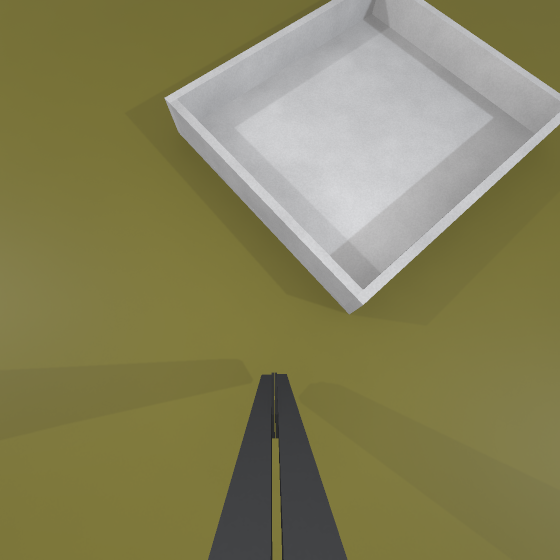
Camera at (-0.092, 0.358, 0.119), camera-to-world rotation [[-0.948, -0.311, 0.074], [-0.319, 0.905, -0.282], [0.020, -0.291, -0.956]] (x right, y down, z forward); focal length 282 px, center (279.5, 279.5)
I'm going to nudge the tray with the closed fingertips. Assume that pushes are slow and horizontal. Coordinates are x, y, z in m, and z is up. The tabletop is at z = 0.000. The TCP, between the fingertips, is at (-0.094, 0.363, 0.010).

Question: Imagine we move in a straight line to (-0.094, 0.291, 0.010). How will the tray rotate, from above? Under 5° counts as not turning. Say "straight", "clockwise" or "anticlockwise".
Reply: straight

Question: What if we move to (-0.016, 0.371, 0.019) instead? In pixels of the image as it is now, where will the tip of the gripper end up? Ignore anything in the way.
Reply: (56, 330)

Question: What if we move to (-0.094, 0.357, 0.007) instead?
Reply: (279, 365)

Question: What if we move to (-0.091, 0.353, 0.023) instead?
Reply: (275, 349)

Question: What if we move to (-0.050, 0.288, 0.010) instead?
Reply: (235, 180)

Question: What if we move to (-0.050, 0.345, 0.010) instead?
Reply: (182, 296)
